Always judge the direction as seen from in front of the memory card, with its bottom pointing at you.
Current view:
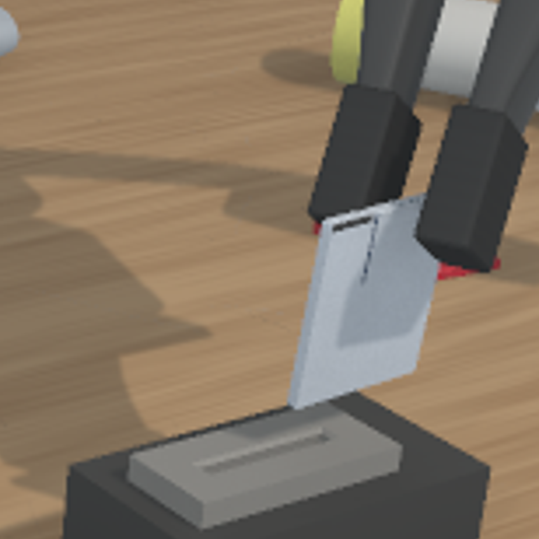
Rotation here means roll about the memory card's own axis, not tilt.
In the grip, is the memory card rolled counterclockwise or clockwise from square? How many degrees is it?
26.9° counterclockwise

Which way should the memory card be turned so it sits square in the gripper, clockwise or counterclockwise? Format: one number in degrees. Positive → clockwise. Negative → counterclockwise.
26.9
